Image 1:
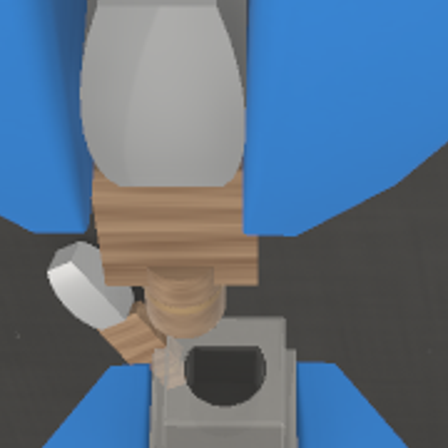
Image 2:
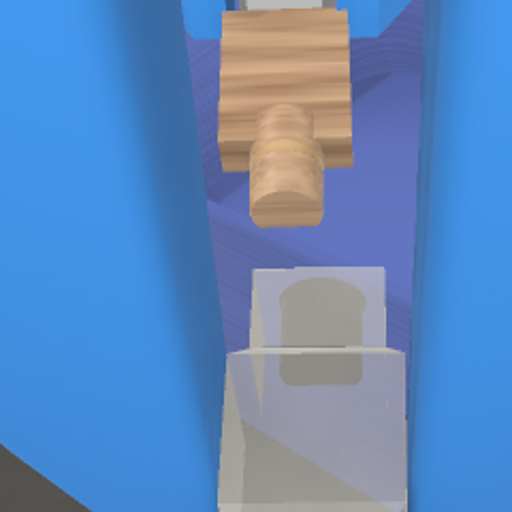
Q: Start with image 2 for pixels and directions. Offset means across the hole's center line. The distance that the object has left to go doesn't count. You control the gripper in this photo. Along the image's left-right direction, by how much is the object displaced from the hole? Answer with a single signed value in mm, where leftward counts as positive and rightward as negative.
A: +3 mm

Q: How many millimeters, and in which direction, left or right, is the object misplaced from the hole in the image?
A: 3 mm, left

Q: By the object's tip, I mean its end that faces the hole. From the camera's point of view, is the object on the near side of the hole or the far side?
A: The far side.

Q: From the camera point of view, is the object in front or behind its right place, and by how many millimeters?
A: Behind, 1 mm

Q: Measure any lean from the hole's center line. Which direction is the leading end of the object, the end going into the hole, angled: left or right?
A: right
